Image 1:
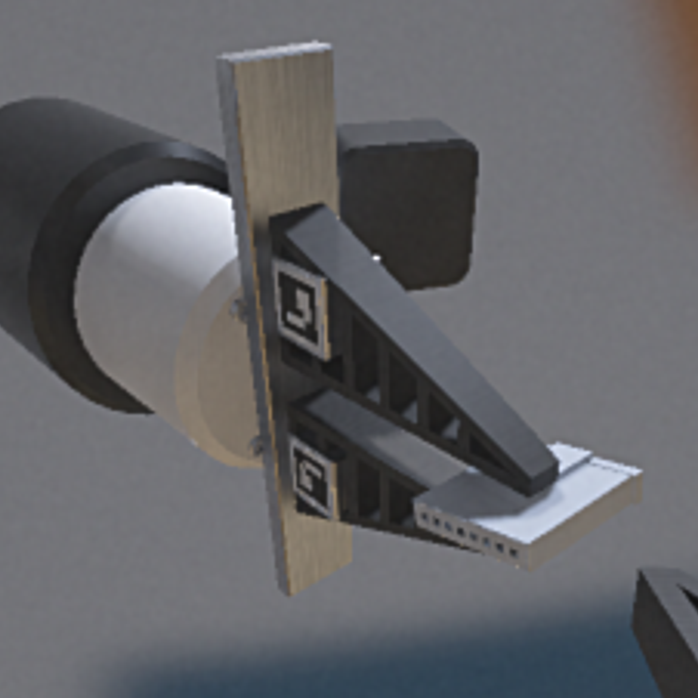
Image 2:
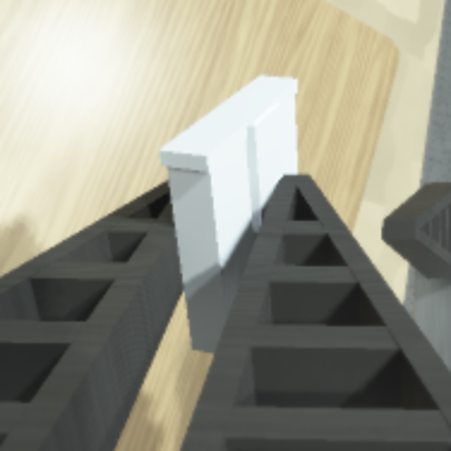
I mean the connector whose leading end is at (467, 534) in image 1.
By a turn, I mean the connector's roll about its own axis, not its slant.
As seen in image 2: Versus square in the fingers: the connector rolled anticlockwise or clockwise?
Clockwise

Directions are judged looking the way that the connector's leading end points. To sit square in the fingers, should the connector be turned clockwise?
No

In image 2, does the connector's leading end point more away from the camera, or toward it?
Away

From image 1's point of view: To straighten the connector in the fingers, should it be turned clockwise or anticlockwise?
Clockwise

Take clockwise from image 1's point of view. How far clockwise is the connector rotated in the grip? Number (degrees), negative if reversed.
-13
